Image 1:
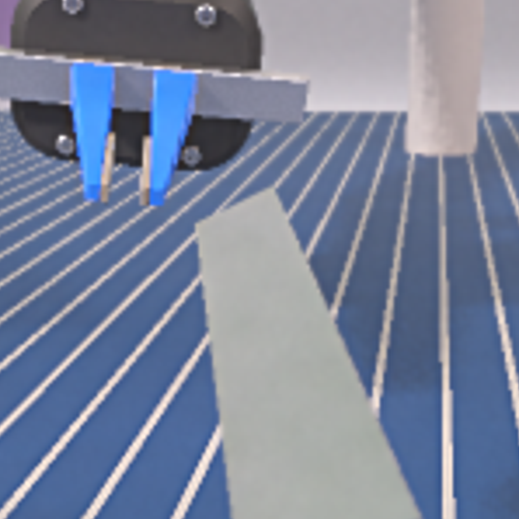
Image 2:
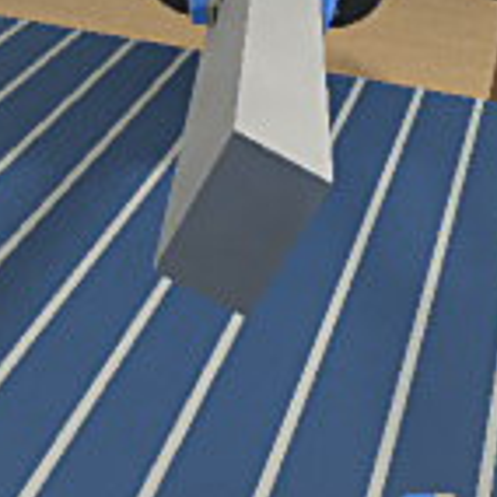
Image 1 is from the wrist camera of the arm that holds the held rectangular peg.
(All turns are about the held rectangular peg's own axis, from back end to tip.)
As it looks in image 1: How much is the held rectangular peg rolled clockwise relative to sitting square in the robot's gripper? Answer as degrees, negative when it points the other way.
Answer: -25

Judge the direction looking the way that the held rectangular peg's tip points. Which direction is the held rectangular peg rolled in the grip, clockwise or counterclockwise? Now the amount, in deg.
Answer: Counterclockwise, 25°

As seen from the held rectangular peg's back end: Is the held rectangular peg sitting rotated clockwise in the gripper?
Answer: No

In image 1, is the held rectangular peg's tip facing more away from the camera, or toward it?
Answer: Away

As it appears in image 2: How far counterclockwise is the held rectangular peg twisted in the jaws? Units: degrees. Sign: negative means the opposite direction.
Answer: -25
